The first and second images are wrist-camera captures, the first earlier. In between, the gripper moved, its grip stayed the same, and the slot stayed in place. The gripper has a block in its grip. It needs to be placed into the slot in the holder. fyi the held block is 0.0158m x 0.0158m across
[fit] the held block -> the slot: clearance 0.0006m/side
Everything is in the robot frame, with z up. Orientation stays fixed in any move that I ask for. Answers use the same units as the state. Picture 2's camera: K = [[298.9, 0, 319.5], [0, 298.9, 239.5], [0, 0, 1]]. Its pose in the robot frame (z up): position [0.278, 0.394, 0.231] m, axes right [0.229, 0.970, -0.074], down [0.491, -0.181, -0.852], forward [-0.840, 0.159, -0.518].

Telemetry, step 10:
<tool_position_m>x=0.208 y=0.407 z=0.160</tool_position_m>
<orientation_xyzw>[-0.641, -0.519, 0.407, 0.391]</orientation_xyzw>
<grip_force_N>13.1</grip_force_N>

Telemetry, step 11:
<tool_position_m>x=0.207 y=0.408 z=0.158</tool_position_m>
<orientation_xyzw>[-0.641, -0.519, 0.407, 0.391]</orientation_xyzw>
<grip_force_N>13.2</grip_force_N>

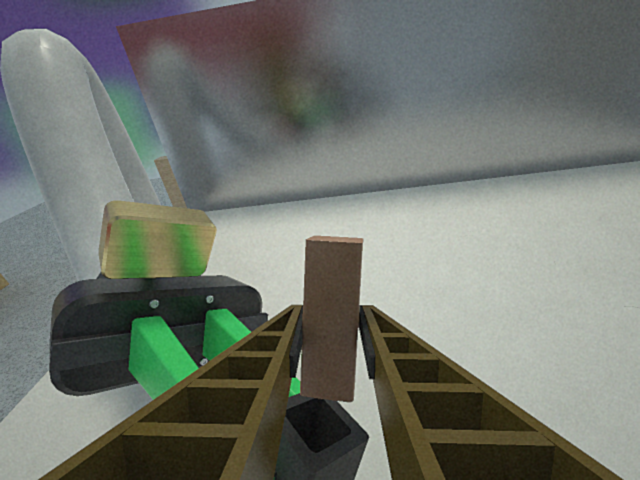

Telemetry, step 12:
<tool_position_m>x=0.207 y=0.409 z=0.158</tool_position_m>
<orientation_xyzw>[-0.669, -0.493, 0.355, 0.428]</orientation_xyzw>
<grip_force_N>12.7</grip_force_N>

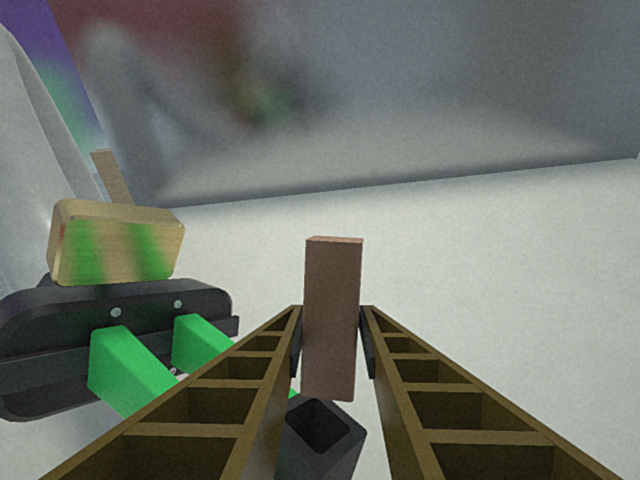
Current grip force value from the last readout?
12.7 N
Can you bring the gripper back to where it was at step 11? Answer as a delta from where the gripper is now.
x=0.000 y=-0.001 z=0.000
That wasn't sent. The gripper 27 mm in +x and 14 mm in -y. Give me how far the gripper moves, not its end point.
x=0.027 y=-0.014 z=0.000
